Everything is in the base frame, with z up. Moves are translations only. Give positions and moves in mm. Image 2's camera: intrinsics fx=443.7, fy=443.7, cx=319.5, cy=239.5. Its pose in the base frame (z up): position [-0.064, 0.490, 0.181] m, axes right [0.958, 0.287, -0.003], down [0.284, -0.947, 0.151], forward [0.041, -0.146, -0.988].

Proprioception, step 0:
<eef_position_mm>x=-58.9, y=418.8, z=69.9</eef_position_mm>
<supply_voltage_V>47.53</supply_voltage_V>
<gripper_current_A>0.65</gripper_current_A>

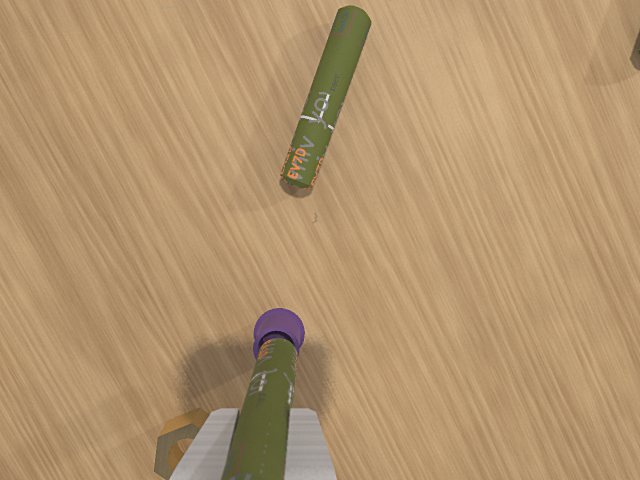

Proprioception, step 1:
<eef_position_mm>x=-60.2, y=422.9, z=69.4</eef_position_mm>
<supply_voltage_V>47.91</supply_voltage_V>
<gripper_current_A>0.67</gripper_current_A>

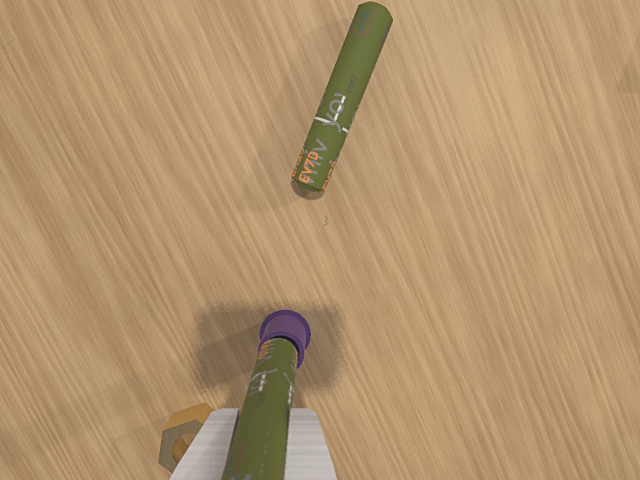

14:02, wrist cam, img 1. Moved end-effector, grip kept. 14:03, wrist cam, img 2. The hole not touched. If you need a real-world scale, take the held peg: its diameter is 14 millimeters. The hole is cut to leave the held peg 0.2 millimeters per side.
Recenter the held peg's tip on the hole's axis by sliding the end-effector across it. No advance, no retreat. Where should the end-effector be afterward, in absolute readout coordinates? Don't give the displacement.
x=-59.1, y=419.6, z=69.4
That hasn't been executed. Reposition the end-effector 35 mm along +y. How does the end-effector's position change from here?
x=0.0, y=35.0, z=0.0
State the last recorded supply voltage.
47.91 V
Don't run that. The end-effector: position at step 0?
x=-58.9, y=418.8, z=69.9
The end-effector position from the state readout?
x=-60.2, y=422.9, z=69.4
